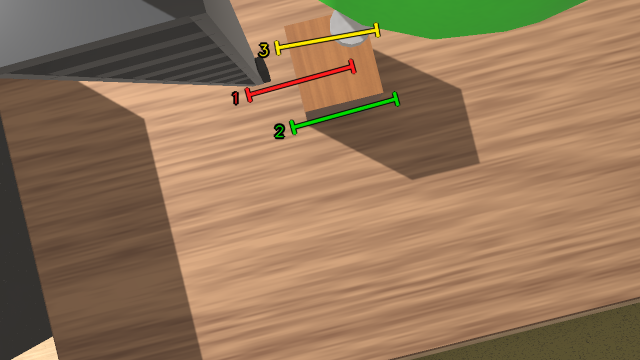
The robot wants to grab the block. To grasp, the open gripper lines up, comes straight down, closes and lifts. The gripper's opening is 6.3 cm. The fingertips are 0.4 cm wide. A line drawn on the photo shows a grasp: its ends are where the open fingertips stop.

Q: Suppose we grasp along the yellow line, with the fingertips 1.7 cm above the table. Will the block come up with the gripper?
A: Yes

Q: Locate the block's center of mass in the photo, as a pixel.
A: (332, 72)
